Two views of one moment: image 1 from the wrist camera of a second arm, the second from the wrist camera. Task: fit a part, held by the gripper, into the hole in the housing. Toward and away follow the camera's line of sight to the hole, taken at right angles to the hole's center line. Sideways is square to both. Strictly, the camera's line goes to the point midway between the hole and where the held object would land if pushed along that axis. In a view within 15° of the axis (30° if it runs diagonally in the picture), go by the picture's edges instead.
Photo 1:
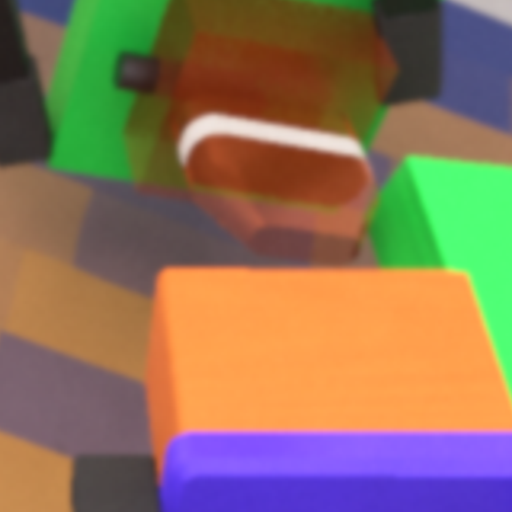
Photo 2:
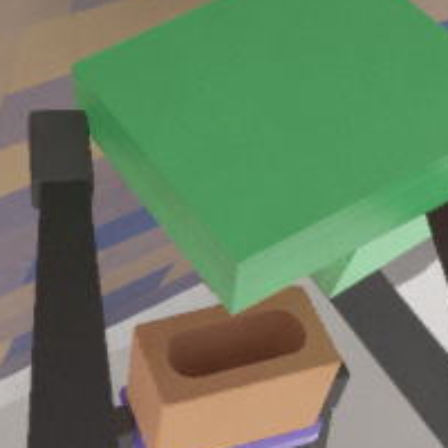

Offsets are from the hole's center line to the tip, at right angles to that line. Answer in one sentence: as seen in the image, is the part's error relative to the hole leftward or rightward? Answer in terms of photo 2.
Its error is rightward.

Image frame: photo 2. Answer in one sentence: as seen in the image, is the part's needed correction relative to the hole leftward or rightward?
Its needed correction is leftward.

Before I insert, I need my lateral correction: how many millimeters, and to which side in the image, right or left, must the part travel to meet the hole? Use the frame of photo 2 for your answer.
2 mm, left

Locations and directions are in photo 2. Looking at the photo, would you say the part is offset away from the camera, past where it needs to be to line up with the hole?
Yes

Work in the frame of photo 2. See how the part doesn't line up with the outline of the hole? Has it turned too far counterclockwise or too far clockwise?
counterclockwise

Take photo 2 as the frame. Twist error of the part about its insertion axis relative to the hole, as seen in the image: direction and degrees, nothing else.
counterclockwise 13°

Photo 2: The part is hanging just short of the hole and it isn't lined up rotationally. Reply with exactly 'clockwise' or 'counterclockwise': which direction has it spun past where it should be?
counterclockwise

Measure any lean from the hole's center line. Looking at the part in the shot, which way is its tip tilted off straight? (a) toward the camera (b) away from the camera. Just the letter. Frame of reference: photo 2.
b

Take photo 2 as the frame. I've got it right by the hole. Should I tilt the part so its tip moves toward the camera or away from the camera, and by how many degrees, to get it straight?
Tip toward the camera, 2°

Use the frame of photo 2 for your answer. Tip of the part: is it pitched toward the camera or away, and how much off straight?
Away, 2°

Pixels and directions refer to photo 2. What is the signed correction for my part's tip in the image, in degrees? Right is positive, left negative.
-4°

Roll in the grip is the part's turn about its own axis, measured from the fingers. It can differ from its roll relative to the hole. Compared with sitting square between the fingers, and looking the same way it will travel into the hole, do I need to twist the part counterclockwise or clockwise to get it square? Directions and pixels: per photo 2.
clockwise

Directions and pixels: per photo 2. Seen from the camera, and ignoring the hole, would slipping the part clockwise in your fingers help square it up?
Yes
